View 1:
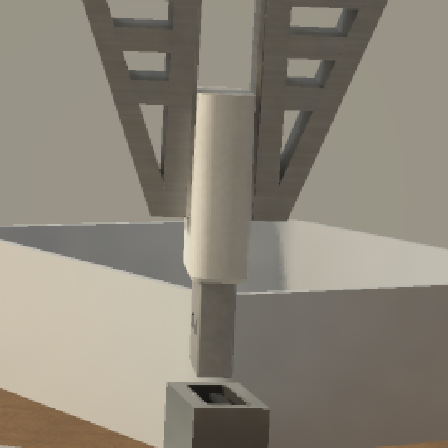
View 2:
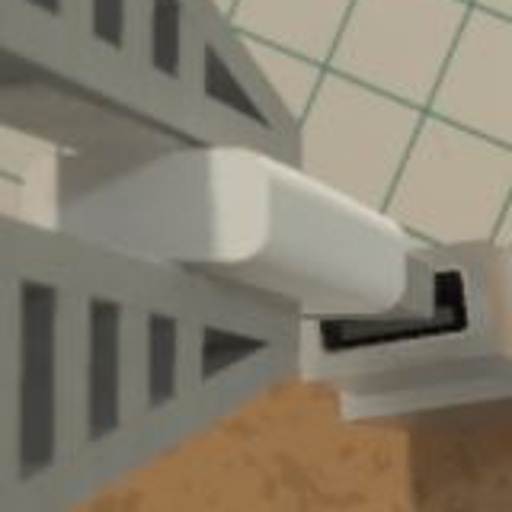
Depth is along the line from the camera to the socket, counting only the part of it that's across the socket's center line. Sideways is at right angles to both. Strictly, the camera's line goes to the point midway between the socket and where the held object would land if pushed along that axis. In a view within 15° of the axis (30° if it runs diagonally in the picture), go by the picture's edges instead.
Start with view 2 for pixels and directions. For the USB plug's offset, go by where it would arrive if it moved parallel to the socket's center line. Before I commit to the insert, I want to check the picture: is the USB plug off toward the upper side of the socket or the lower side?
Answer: It's off toward the upper side in the picture.

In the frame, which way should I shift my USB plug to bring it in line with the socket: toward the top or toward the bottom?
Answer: bottom

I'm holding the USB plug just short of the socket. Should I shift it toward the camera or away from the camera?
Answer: I should shift it toward the camera.

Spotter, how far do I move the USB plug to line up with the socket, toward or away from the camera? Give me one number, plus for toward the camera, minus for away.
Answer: +1.4 mm

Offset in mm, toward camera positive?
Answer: -1.4 mm

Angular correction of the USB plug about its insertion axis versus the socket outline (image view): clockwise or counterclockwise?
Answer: counterclockwise

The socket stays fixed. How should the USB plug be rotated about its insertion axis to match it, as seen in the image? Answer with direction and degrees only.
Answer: counterclockwise 8 degrees
